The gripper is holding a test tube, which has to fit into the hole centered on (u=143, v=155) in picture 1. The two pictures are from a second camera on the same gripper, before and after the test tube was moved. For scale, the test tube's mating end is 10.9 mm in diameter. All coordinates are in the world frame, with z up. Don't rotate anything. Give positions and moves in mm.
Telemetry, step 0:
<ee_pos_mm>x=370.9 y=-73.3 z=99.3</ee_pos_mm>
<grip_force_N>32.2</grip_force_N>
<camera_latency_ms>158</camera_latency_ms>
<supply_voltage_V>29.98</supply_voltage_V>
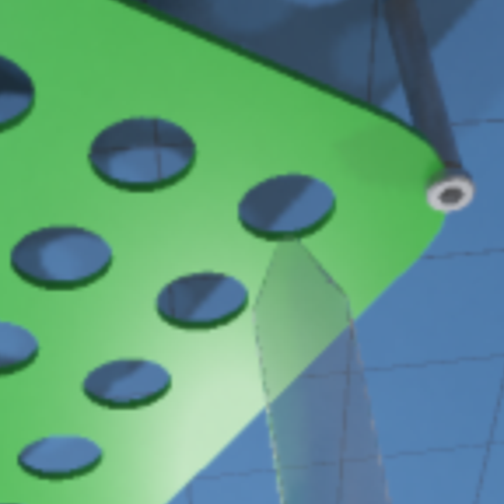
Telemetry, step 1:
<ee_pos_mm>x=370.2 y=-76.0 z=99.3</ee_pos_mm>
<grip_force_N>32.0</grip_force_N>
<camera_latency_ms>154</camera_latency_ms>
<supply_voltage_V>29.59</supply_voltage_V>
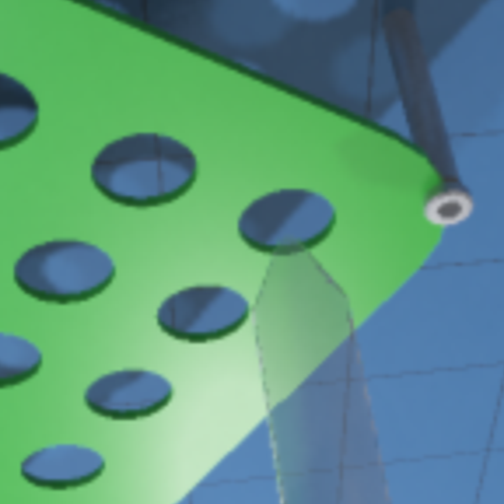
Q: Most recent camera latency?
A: 154 ms
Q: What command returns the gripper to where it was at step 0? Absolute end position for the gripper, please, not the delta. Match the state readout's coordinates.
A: x=370.9 y=-73.3 z=99.3
